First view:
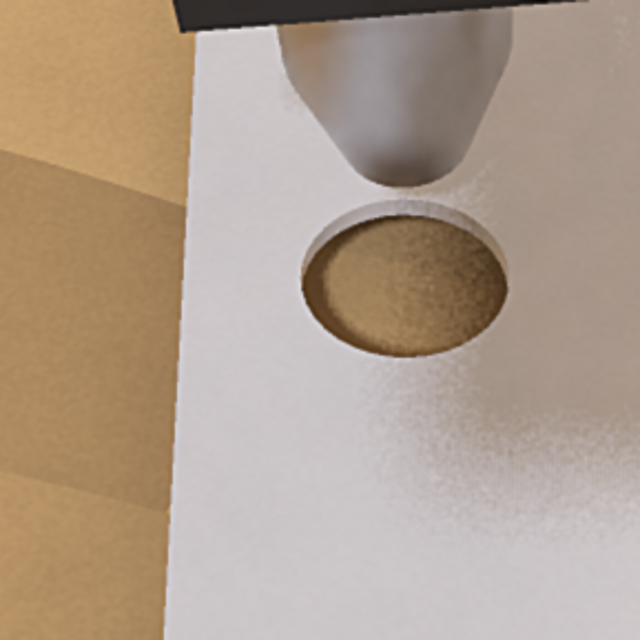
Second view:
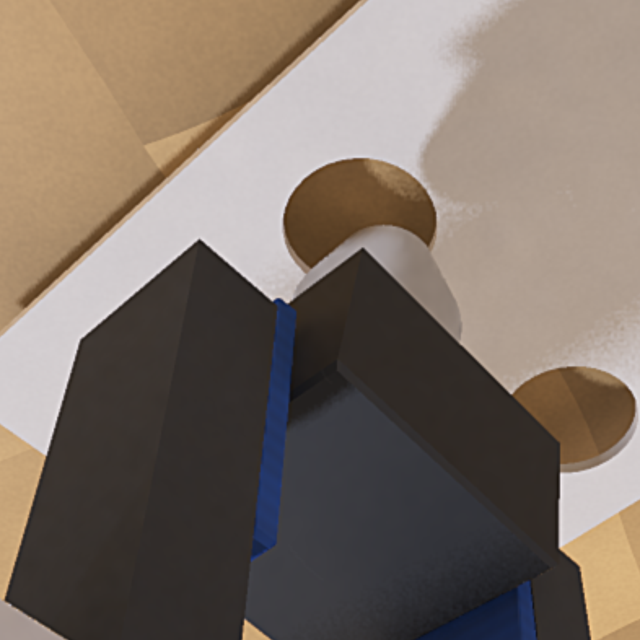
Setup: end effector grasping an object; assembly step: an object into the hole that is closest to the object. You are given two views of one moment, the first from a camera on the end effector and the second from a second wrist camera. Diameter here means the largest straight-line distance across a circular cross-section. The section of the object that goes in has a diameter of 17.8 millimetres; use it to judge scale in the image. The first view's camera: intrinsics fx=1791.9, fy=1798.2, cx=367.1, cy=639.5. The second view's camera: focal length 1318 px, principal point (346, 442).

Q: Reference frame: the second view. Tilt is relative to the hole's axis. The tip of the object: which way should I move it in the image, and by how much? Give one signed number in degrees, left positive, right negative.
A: 7°
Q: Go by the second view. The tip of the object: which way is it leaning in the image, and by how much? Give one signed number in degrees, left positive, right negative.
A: -7°
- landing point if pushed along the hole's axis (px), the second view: (384, 209)
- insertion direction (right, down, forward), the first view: [0.01, 0.51, 0.86]
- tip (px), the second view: (385, 268)
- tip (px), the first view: (406, 135)
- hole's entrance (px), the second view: (359, 227)
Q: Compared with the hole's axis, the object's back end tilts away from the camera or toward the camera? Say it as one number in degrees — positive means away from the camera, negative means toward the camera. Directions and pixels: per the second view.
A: 0
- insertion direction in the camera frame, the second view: [0.01, -0.65, 0.76]
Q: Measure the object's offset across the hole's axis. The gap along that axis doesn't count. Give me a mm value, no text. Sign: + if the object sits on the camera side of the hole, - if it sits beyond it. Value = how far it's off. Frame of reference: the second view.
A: 2.5
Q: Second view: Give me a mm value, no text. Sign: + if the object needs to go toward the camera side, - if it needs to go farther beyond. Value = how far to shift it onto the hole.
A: -2.5
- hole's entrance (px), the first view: (404, 276)
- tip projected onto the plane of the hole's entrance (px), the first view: (404, 243)
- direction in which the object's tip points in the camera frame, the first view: [0.09, 0.43, 0.90]
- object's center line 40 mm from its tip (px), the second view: (336, 519)
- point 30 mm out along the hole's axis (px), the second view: (360, 384)
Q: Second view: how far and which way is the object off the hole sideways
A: 2.8 mm right
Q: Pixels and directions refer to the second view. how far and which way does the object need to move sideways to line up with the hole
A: 2.8 mm left
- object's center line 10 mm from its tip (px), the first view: (397, 46)
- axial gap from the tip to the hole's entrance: 12.6 mm
